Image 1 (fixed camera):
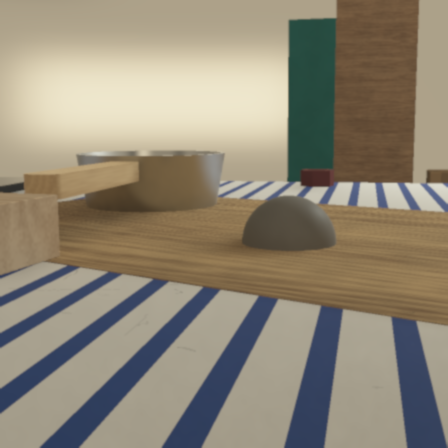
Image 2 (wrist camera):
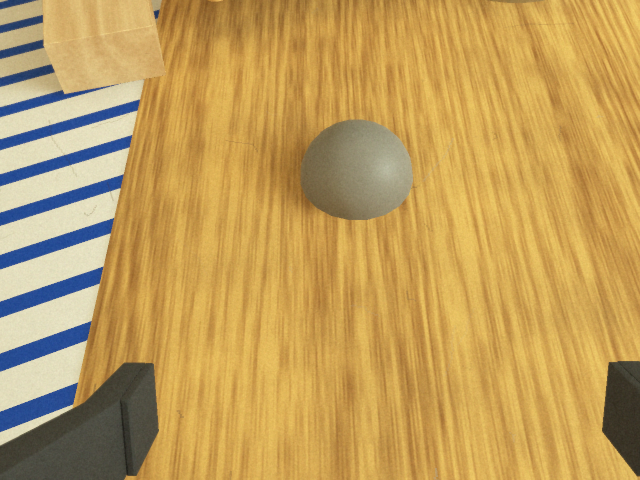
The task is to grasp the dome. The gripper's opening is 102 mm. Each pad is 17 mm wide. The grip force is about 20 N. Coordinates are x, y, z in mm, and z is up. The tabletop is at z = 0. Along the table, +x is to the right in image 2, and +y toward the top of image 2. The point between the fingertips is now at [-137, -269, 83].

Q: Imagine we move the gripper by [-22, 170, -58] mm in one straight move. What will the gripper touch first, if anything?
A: Nothing
